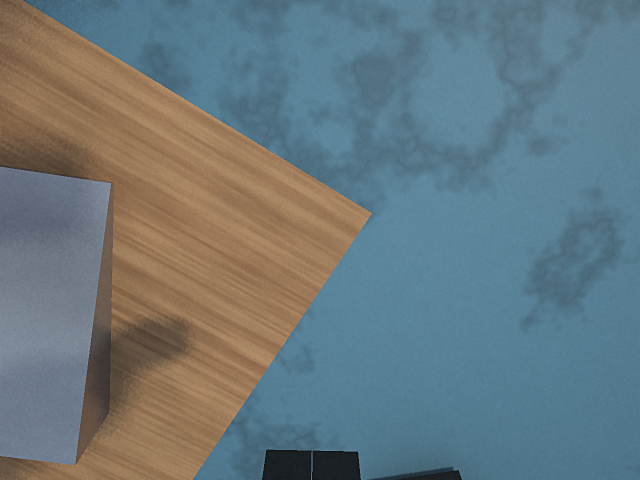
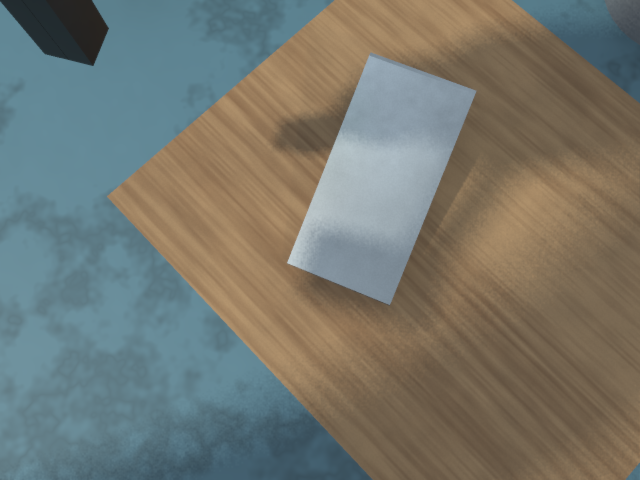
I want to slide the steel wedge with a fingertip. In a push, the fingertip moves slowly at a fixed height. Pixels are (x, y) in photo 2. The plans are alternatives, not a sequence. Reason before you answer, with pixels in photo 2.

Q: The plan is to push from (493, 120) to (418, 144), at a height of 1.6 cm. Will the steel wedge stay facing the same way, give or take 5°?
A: Center of mass: (389, 157)
The line of the push goes through the center of mass.
The fingertip meets that side 41° from head-on, so it slides along it, and the force ends up right of the center of mass.
That turns it counterclockwise.
Answer: No.

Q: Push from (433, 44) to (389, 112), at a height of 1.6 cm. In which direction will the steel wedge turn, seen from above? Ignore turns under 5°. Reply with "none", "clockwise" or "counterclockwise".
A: Center of mass: (389, 157)
Looking along the push, its line passes 1.2 cm right of the center of mass.
Pushing on the right turns it counterclockwise.
Answer: counterclockwise

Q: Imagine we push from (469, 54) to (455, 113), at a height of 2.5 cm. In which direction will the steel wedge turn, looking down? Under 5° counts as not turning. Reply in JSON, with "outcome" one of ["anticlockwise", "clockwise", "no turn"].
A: Center of mass: (389, 157)
Looking along the push, its line passes 2.7 cm left of the center of mass.
Pushing on the left turns it clockwise.
Answer: {"outcome": "clockwise"}

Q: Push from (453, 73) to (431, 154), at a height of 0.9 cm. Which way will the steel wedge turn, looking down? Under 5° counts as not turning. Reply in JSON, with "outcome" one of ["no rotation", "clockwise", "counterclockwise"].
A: Center of mass: (389, 157)
Looking along the push, its line passes 2.1 cm left of the center of mass.
Pushing on the left turns it clockwise.
Answer: {"outcome": "clockwise"}

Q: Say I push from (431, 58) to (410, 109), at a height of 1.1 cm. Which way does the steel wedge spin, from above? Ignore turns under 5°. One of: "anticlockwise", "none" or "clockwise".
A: Center of mass: (389, 157)
Looking along the push, its line passes 0.1 cm left of the center of mass.
That leaves almost no lever to turn it.
Answer: none
